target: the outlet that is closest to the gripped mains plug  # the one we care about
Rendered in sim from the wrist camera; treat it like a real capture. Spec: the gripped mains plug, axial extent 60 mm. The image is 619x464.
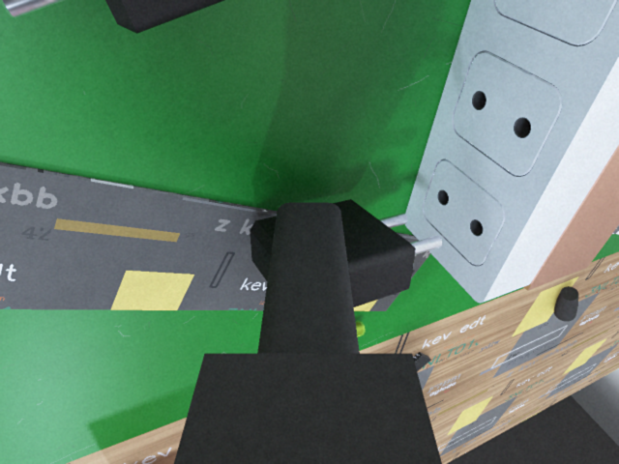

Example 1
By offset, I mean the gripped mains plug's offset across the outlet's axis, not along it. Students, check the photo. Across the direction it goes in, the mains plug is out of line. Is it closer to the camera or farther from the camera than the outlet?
Farther
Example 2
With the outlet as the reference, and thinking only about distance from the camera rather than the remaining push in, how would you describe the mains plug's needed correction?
Closer to the camera
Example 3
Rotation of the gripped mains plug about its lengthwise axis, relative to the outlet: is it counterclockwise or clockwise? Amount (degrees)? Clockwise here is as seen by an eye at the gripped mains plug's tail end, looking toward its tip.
12 degrees counterclockwise
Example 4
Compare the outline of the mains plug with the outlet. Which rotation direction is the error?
Counterclockwise
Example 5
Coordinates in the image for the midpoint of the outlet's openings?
(459, 212)
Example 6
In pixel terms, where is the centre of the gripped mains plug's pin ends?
(421, 229)
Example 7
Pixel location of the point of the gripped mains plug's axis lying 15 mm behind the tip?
(387, 238)
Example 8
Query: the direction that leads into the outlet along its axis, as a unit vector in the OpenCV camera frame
[0.90, -0.22, 0.38]
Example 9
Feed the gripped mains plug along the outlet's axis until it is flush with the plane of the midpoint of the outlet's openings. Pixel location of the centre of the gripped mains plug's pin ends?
(455, 219)
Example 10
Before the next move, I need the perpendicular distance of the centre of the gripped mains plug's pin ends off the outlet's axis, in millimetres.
4.1
